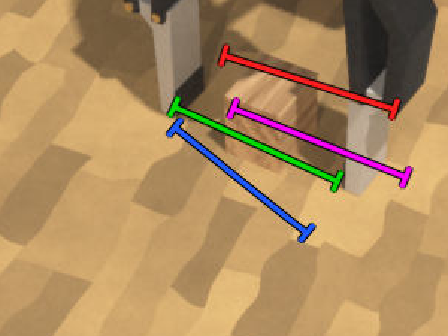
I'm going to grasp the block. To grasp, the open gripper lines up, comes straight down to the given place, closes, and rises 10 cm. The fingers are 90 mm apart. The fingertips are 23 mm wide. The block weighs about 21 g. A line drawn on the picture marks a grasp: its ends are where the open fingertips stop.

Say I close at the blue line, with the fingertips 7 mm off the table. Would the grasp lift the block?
No.
